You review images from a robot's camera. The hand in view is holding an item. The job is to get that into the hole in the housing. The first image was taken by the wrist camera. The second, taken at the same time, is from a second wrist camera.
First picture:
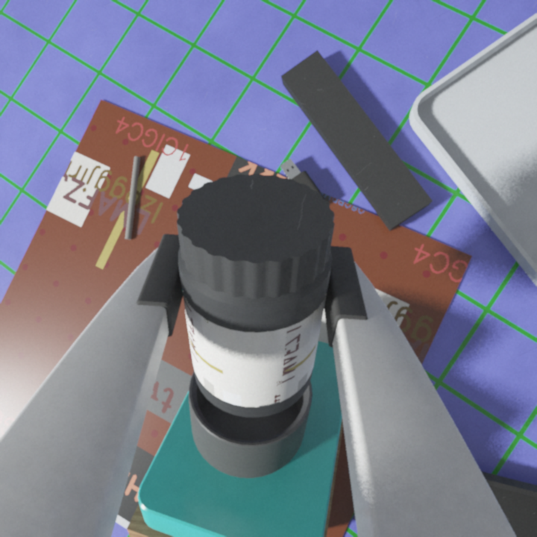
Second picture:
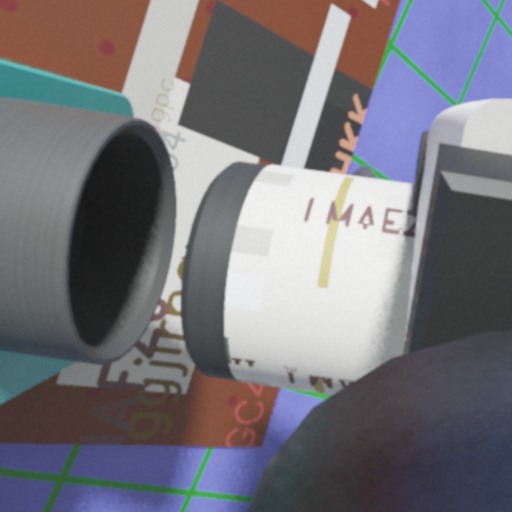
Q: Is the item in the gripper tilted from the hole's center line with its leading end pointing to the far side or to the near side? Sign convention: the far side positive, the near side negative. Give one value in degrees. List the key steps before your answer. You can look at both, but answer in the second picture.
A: If it were straight, the item would be seen about 75° from end-on
It's seen about 72° from end-on
Its back end leans 75 - 72 = 3° to the near side, so its leading end points to the far side
So: 3

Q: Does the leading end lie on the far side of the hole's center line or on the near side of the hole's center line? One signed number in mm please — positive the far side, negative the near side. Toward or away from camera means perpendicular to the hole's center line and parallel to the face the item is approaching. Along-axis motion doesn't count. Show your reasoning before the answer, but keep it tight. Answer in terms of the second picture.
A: The second picture: leading end at x=220, y=267, hole at x=131, y=242
The first picture: leading end at x=253, y=365, hole at x=251, y=386
Let g be the gap along the axis, d the offset away from the second picture's camera, and s the offset downward in the second picture
s ≈ 2.5 mm
In the second picture it looks 17.8 mm out along the axis: 0.92 g + 0.38 d = 17.8
In the first picture it looks 7.8 mm out along the axis: 0.57 g + 0.75 d - 0.34 s = 7.8
Solving: g = 21.3 mm, d = -4.6 mm
So: -4.6

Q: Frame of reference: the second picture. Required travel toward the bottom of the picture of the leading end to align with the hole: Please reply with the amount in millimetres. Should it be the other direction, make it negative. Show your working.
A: Leading end at x=220, y=267, hole at x=131, y=242
Gap along the axis ≈ 21.1 mm
Pushed straight in, it lands at x=120, y=252
Its miss has a component of 11.6 px toward the bottom of the picture
Scale that way ≈ 4.67 px/mm
Offset = 11.6 / 4.67 = 2.5 mm
So: -2.5

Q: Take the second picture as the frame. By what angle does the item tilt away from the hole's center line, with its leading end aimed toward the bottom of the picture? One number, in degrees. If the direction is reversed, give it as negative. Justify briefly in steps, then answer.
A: Leading end at x=220, y=267
30 mm back along its center line: x=359, y=287
If it were straight, that would be at x=360, y=288
The difference has a component of 1.7 px toward the top of the picture
At about 4.71 px/mm, that's 1.7 / 4.71 = 0.4 mm
Its back end leans asin(0.4 / 30) = 1° that way, so its leading end points toward the bottom of the picture
So: 1
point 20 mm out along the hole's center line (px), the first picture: x=253, y=357
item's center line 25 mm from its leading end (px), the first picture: x=254, y=323
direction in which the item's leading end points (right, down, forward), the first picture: [-0.03, 0.75, 0.66]
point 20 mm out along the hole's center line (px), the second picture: x=222, y=256
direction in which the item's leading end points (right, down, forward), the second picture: [-0.99, -0.14, 0.01]
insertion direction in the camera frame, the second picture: [-0.99, -0.15, -0.03]
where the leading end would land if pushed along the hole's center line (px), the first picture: x=251, y=396
